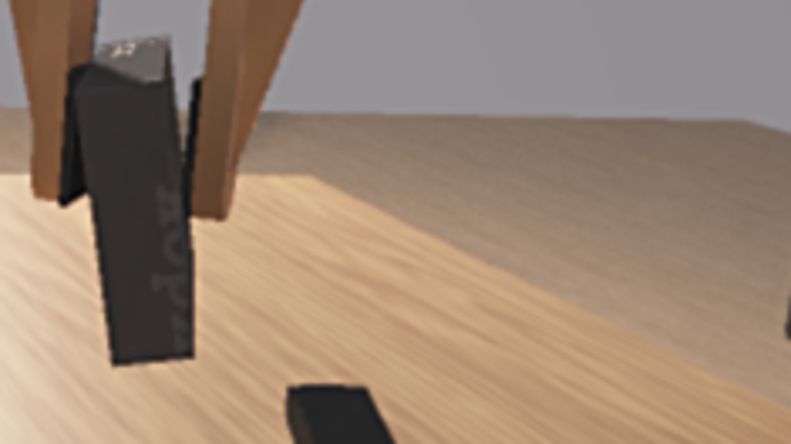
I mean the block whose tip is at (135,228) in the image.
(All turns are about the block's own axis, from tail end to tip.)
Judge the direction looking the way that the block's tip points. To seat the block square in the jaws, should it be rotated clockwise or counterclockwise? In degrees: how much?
Counterclockwise, 12°
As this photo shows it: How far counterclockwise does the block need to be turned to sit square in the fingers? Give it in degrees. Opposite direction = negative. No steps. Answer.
-12
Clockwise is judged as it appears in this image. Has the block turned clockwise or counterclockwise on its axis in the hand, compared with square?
Counterclockwise
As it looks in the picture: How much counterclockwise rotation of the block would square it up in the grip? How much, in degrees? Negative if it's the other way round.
-12
